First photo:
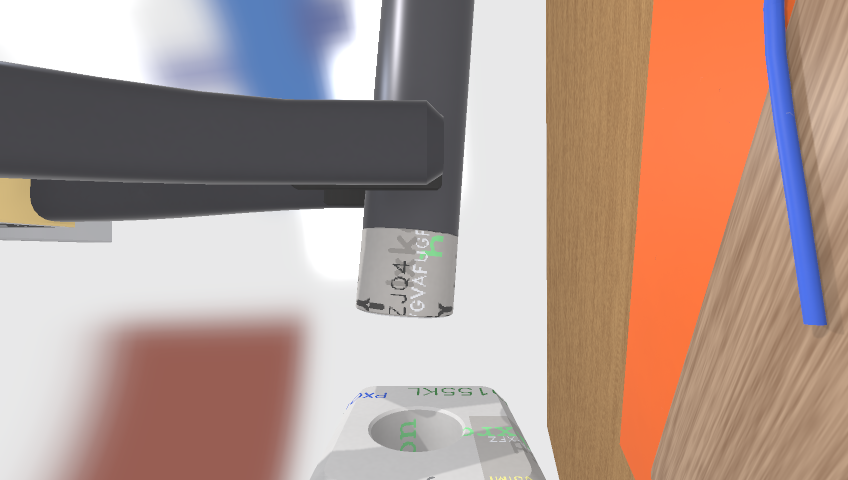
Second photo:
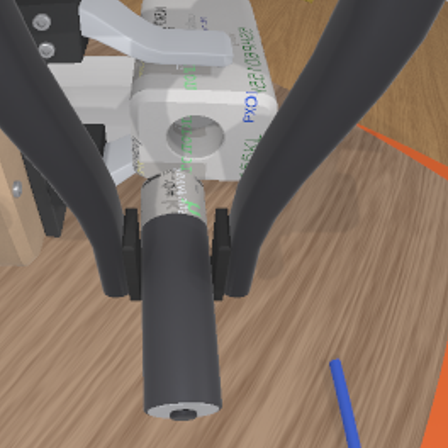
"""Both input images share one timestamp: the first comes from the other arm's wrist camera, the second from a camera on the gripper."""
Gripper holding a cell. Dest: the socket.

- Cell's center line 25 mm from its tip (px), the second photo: [177, 288]

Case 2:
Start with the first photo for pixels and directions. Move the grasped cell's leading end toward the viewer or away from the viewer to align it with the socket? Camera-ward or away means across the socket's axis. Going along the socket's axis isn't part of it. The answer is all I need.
Away

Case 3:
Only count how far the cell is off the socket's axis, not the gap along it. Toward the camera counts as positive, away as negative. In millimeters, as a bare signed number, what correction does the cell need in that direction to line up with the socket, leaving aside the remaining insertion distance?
-5.7
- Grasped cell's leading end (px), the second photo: [172, 189]

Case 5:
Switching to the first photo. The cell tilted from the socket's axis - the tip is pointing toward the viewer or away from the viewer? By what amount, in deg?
2° toward

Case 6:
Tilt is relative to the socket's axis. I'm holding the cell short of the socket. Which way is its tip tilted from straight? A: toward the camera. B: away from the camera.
A
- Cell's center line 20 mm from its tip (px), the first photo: [414, 178]
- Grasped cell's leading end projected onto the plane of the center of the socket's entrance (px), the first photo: [404, 444]

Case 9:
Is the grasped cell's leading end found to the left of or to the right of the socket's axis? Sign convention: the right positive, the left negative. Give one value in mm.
-2.0

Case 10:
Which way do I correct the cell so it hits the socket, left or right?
right
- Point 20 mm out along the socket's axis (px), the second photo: [197, 196]
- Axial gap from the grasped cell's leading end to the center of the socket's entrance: 19.4 mm
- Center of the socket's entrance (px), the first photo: [417, 426]
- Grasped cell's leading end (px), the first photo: [404, 311]
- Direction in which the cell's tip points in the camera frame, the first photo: [-0.07, 1.00, -0.06]
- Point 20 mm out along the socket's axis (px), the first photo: [417, 302]
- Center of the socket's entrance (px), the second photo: [195, 138]
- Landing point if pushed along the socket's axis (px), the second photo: [172, 133]
